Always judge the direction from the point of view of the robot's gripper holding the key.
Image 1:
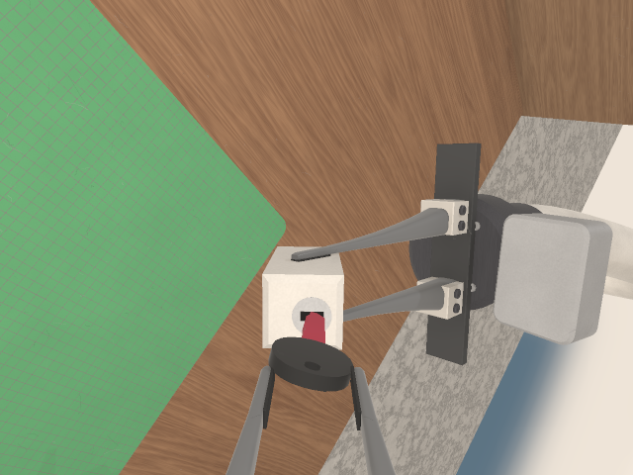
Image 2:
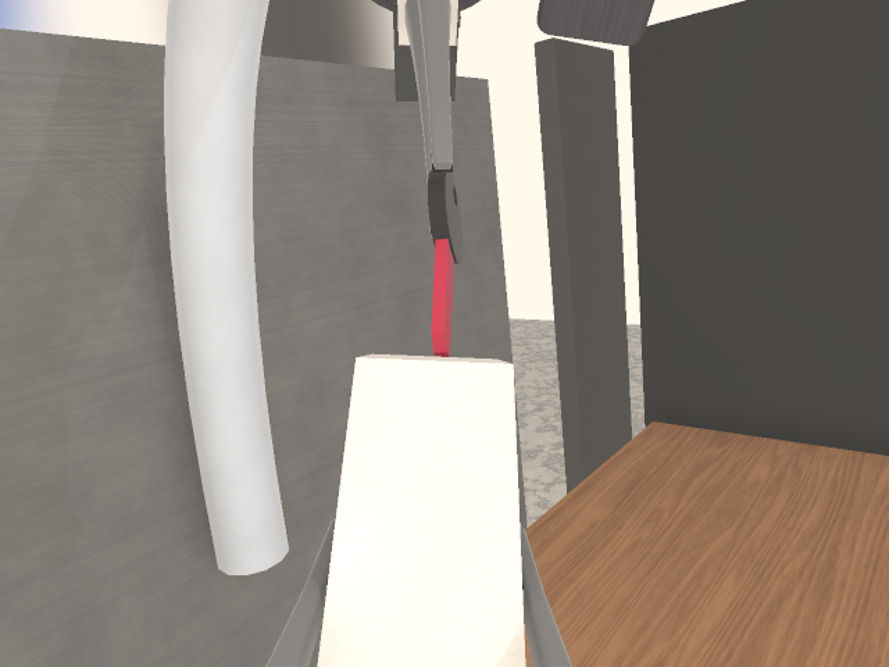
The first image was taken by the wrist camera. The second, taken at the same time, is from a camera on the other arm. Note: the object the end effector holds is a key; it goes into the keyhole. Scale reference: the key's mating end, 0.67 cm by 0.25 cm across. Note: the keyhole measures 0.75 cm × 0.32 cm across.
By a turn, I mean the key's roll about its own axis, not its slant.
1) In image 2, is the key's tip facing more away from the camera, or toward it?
toward

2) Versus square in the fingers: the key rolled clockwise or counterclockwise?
clockwise
